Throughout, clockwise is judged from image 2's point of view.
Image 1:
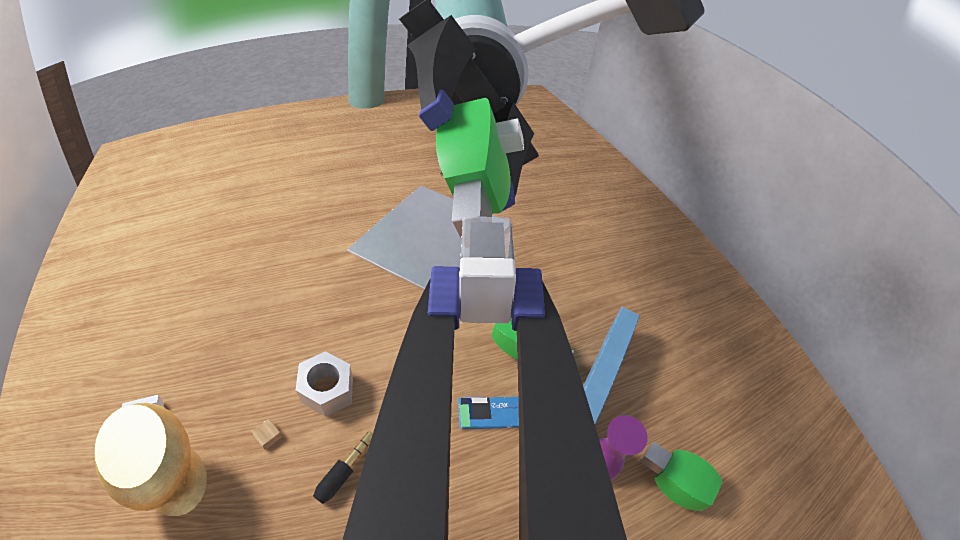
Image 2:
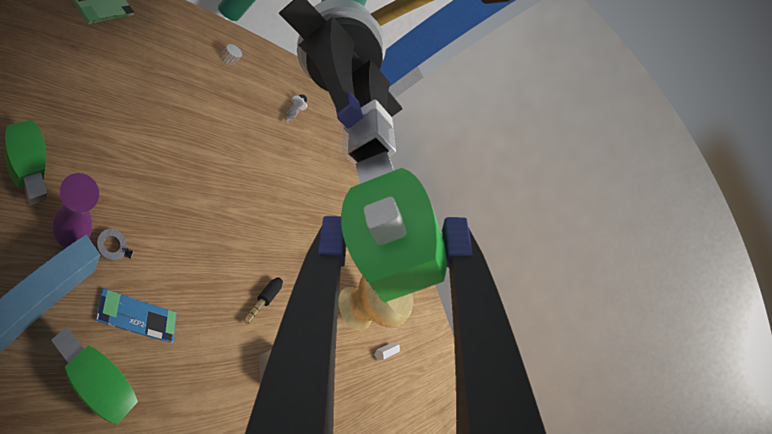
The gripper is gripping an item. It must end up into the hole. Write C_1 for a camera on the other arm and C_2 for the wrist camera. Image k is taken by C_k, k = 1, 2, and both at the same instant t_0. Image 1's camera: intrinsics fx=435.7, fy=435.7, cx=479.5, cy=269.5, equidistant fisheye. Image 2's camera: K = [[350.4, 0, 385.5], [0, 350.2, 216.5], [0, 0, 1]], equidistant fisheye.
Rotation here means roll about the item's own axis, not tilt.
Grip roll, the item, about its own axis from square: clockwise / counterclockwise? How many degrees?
Counterclockwise, 19°
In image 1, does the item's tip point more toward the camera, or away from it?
Toward
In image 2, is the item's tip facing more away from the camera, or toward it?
Away
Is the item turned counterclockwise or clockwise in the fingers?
Counterclockwise
